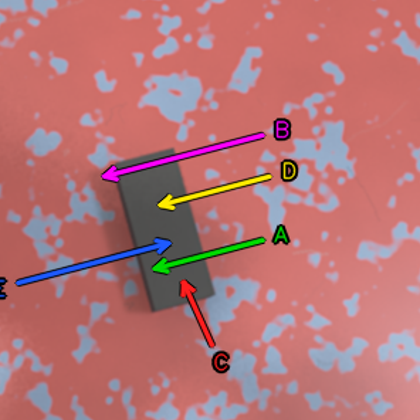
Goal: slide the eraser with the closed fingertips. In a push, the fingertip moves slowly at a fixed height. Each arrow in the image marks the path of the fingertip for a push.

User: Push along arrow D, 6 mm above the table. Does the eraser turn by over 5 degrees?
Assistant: Yes
